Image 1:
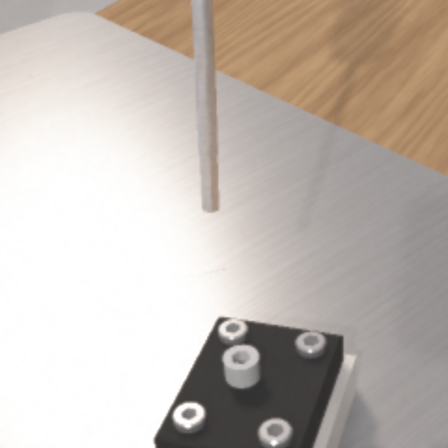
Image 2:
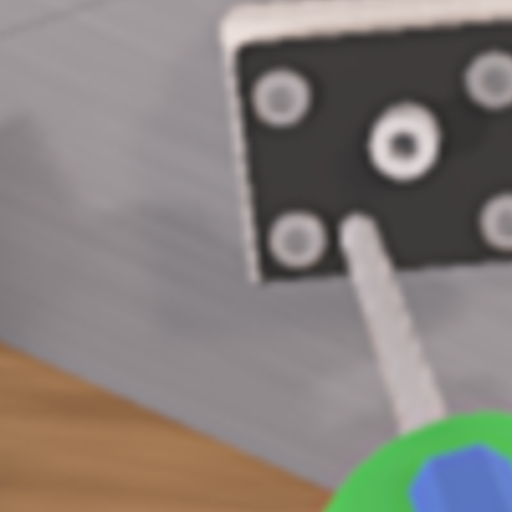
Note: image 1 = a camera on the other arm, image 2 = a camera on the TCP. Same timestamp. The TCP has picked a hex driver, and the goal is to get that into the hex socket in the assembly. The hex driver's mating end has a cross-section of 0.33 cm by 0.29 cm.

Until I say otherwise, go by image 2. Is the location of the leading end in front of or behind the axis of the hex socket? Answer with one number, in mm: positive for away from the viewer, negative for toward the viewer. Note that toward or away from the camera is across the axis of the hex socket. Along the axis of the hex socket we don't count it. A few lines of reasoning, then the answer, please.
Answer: Image 2: leading end at [357, 231], hex socket at [403, 146]
Image 1: leading end at [210, 209], hex socket at [241, 357]
Let g be the gap along the axis, d the offset away from image 2's camera, and s the offset to the right in image 2
s ≈ -2.1 mm
In image 2 it looks 8.9 mm out along the axis: 0.28 g + 0.96 d + 0.02 s = 8.9
In image 1 it looks 25.7 mm out along the axis: 0.73 g - 0.49 d + 0.48 s = 25.7
Solving: g = 35.8 mm, d = -1.1 mm
So: -1.1
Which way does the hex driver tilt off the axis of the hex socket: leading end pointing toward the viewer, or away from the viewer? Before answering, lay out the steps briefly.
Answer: Leading end at [357, 231]
50 mm back along its center line: [428, 435]
If it were straight, that would be at [284, 456]
The difference has a component of 53.1 px toward the viewer
At about 13.55 px/mm, that's 53.1 / 13.55 = 3.9 mm
Its rear end leans asin(3.9 / 50) = 4° that way, so its leading end points away from the viewer
So: away
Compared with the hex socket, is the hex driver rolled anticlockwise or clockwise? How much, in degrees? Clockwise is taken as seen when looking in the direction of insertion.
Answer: Can't tell exactly from this view: somewhere between 19° clockwise and 12° anticlockwise. I'd look again from closer, or from another side.
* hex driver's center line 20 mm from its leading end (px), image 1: [206, 96]
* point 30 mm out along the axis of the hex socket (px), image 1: [226, 233]
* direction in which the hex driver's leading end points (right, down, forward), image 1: [-0.01, 0.90, 0.43]
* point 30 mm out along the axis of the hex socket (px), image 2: [380, 228]
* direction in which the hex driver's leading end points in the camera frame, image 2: [-0.20, -0.14, 0.97]
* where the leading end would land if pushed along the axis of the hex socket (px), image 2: [388, 132]
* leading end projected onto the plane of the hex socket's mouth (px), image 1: [229, 360]
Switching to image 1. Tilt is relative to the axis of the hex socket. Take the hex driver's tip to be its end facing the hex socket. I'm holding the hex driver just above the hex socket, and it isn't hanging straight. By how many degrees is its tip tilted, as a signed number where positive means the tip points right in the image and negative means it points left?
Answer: -4°
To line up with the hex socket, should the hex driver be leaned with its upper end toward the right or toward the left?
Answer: Its upper end should be leaned toward the left.
